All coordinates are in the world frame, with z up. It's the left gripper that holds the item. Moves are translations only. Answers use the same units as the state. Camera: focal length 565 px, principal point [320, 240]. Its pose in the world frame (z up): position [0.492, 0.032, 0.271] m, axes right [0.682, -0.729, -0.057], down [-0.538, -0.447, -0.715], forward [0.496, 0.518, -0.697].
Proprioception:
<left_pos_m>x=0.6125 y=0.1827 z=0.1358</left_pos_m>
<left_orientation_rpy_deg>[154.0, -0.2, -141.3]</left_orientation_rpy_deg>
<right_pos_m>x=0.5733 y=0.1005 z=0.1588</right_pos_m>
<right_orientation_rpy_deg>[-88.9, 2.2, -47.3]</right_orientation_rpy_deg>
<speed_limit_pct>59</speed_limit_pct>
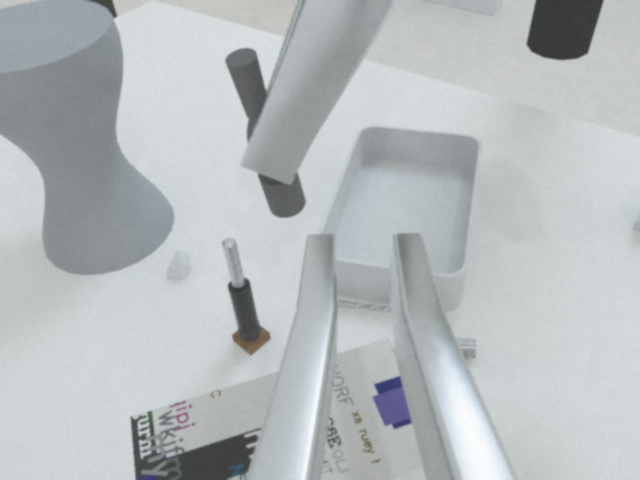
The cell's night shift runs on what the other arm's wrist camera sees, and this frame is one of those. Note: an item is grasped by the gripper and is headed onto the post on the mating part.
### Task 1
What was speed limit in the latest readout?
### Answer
59%
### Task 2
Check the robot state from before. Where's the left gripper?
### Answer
x=0.6125 y=0.1827 z=0.1358
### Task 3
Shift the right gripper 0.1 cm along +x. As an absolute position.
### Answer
x=0.5743 y=0.1005 z=0.1588
